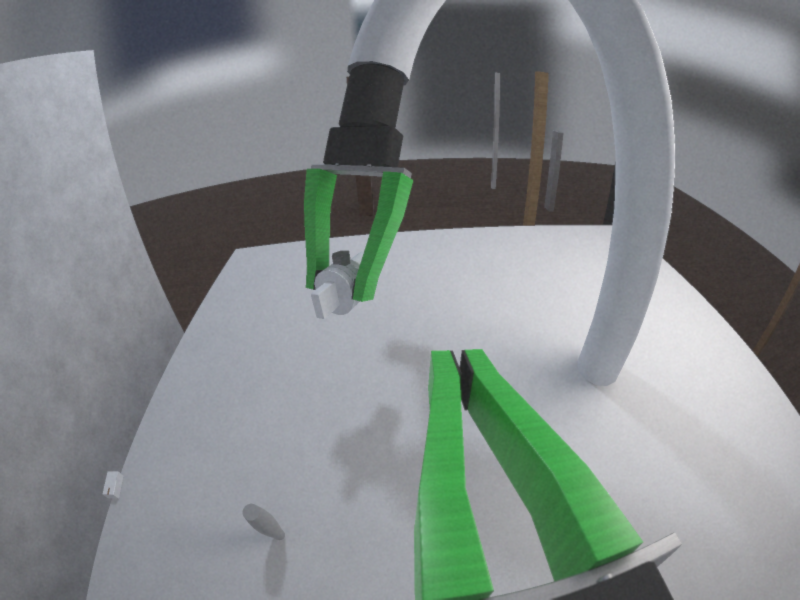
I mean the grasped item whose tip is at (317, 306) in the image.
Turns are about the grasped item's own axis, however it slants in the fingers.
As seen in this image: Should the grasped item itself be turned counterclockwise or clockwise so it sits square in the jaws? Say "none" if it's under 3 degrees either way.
clockwise
